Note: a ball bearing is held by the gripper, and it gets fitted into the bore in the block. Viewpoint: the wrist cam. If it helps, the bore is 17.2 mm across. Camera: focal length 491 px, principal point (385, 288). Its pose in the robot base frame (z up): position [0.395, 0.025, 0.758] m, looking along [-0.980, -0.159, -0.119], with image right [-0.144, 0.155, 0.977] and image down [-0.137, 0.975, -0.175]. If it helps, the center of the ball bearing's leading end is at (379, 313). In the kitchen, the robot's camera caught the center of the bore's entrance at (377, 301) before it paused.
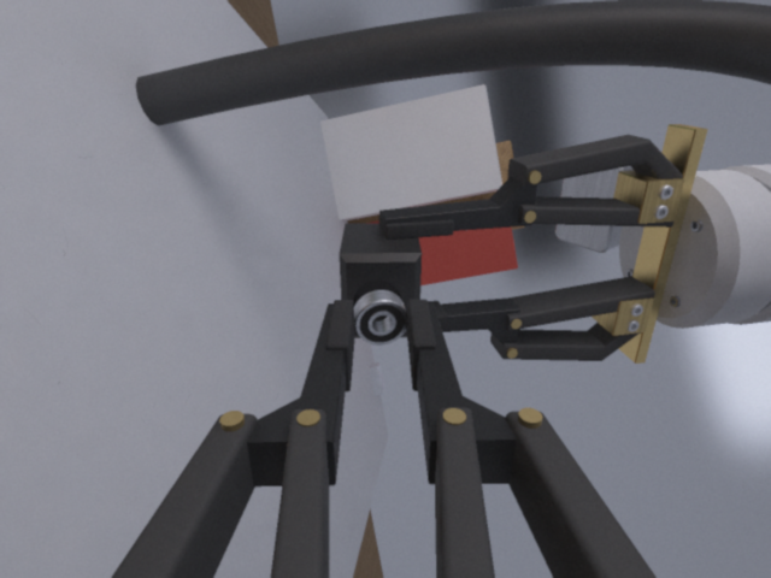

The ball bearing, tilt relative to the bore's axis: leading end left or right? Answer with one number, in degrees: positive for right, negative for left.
-9
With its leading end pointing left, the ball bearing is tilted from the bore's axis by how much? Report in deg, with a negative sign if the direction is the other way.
+9
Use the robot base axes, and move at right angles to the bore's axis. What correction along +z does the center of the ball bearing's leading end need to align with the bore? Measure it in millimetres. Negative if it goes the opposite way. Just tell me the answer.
-2
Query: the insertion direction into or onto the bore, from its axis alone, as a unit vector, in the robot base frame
[-0.82, -0.57, -0.04]
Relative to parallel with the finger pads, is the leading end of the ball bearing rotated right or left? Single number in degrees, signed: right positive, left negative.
-9
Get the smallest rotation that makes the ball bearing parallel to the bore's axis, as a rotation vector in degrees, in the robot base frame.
[-4, 6, -5]
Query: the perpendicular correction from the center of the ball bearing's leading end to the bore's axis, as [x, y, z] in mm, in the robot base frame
[-3.6, 5.4, -2.0]
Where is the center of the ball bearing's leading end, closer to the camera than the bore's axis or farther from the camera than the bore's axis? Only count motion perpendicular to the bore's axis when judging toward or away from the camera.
Closer
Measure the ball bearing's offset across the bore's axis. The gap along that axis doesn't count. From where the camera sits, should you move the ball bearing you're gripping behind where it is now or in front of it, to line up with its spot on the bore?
Behind
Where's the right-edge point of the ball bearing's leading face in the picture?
(404, 311)
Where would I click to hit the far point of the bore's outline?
(377, 322)
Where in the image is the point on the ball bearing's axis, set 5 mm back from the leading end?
(381, 321)
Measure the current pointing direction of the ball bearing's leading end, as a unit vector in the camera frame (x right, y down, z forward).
[-0.16, -0.48, 0.86]
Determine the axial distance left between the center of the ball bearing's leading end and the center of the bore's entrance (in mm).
21 mm
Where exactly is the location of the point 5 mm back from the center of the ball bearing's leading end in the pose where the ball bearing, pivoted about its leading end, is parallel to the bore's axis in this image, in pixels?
(379, 320)
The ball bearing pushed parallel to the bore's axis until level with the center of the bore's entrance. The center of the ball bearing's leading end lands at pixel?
(379, 284)
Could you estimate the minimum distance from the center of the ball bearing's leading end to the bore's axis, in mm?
7 mm
